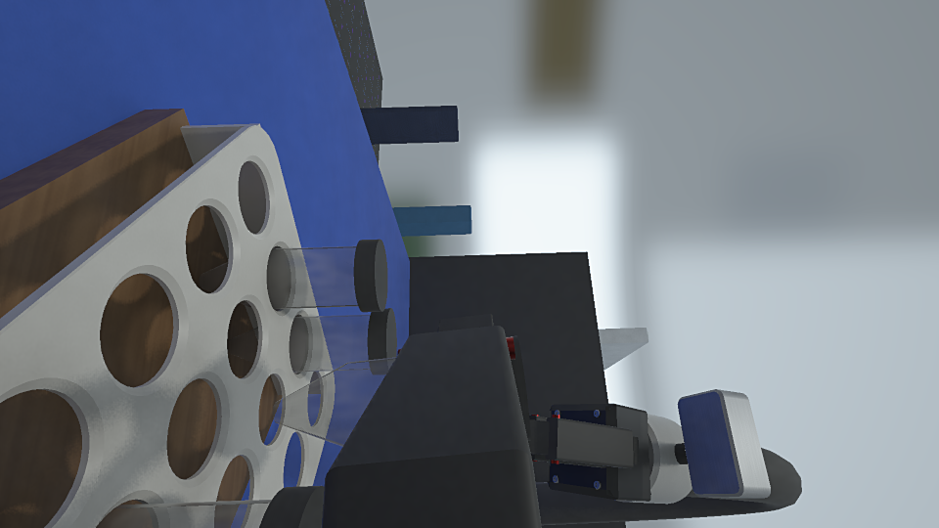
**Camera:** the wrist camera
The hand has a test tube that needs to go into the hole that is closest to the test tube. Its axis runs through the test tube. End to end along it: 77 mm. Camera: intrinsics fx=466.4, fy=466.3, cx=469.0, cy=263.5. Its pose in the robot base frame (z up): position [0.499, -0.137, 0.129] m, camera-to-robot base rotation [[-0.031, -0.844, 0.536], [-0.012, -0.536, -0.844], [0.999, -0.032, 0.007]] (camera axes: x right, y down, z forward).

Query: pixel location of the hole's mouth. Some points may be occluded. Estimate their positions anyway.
(201, 427)
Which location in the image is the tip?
(277, 412)
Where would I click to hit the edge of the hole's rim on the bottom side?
(195, 479)
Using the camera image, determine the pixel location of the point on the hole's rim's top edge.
(208, 378)
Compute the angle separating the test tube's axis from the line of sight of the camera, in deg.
65
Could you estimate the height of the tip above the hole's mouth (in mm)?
19.0
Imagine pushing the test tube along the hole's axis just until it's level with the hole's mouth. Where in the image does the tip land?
(216, 414)
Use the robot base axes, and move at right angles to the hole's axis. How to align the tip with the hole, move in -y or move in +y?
+y
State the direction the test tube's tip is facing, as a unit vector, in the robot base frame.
[-0.05, -0.08, -1.00]
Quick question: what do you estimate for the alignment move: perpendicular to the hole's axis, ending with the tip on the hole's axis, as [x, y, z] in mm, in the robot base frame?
[-5.3, 6.0, 0.0]
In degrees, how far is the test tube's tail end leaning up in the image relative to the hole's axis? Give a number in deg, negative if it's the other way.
4
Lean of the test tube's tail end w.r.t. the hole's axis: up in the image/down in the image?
Up
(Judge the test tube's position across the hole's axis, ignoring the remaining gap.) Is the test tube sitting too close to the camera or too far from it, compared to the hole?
Too far
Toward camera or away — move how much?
7.2 mm toward the camera.
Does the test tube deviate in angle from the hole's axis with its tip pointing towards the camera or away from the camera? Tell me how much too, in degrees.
4° away
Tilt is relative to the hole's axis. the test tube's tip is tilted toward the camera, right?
no
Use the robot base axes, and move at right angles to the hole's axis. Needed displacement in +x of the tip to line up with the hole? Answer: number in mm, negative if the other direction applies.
-5.3
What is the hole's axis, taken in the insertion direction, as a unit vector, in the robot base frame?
[0.00, 0.00, -1.00]
